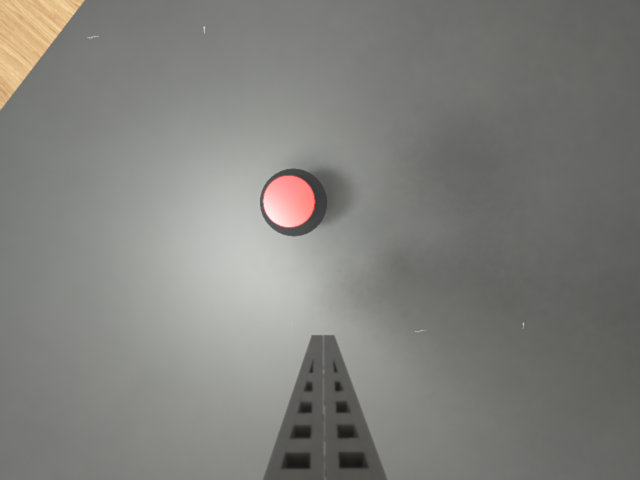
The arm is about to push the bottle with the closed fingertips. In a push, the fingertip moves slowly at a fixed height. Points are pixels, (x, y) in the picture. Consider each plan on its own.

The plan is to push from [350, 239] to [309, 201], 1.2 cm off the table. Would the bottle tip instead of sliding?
No.

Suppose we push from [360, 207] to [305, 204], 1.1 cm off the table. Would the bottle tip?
No

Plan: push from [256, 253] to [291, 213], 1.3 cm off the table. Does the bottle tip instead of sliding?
No
